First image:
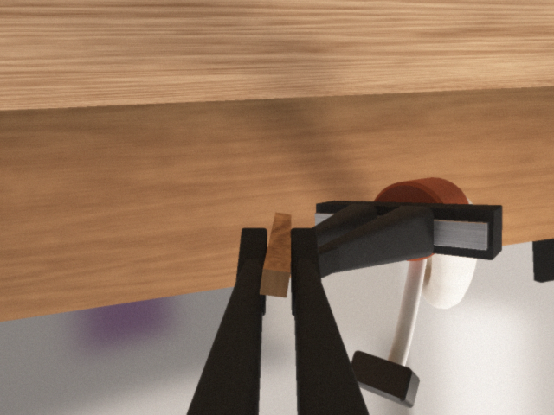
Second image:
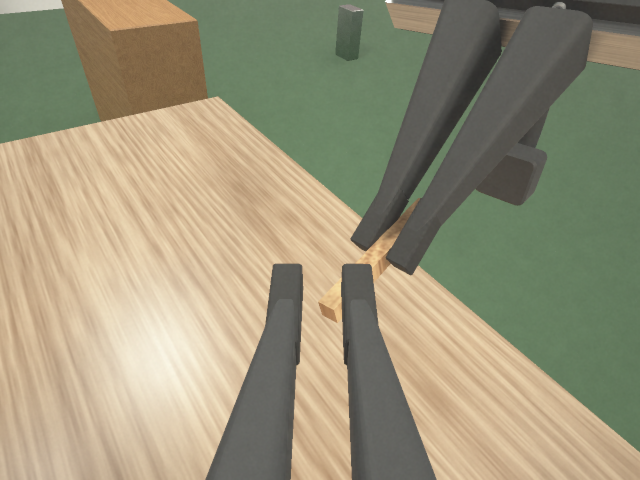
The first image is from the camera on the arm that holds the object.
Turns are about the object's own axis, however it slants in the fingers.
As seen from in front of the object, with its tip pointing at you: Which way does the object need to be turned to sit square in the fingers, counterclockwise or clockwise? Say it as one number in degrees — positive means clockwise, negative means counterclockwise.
7.6
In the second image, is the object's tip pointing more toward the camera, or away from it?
Toward
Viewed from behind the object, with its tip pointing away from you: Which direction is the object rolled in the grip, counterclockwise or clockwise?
Clockwise
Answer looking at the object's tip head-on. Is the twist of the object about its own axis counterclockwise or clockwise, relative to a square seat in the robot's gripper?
Counterclockwise
